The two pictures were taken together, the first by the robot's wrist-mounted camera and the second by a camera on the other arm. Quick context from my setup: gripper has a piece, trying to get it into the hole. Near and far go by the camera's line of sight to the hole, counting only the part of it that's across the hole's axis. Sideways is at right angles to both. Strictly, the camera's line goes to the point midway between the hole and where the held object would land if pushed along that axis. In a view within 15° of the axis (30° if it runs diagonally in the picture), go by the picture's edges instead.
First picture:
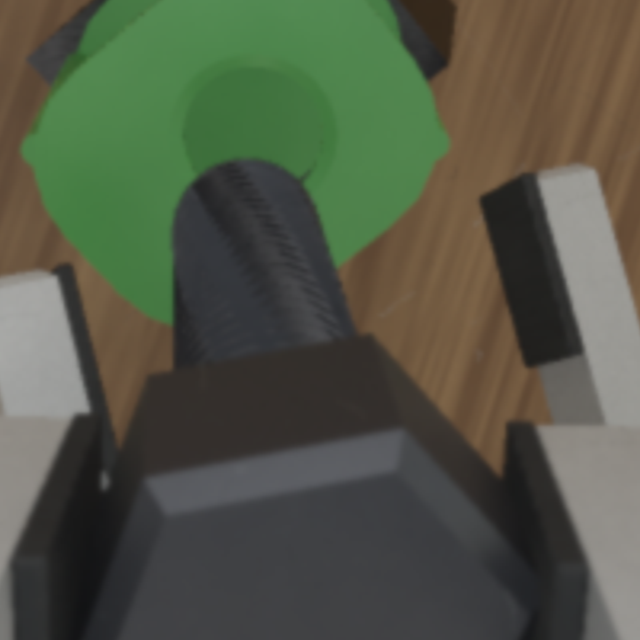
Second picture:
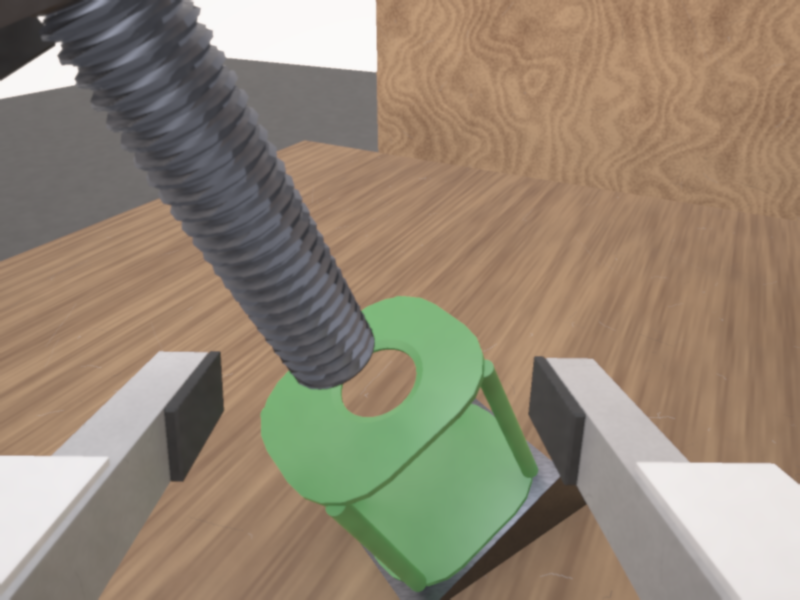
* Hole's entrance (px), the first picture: [253, 137]
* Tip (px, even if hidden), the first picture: [245, 226]
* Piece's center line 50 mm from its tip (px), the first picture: [270, 381]
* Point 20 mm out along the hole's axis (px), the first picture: [253, 179]
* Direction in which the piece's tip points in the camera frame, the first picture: [-0.12, -0.35, 0.93]
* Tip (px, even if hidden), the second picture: [334, 353]
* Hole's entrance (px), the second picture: [376, 378]
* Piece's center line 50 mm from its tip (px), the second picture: [210, 160]
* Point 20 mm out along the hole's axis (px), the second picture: [341, 328]
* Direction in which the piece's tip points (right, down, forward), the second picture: [0.31, 0.67, 0.67]
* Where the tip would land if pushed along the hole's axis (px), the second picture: [370, 402]
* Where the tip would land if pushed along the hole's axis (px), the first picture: [246, 181]

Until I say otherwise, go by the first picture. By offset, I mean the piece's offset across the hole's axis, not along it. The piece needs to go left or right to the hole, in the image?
Right

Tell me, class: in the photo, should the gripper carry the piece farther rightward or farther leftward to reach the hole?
It should carry it farther rightward.

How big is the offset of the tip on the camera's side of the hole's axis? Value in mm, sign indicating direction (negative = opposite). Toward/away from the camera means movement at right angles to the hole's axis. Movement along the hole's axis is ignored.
-6.6

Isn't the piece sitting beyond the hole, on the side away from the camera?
Yes

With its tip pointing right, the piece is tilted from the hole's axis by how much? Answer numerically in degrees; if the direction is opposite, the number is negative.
-3

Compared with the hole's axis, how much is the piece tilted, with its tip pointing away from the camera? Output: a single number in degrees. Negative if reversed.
1
